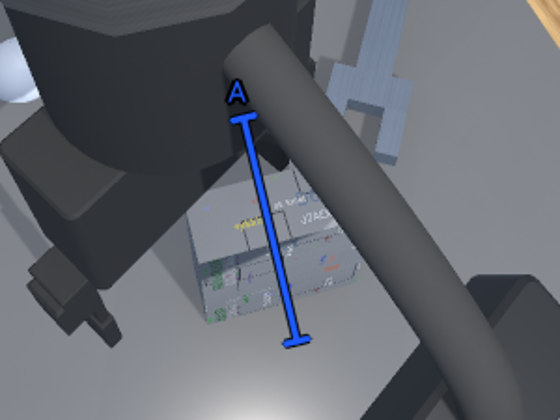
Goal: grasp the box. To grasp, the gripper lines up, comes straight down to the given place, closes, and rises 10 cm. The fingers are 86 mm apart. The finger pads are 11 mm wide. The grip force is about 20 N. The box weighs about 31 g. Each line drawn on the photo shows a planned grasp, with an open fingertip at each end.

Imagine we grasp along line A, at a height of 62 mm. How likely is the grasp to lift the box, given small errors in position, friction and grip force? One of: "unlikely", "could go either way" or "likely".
likely
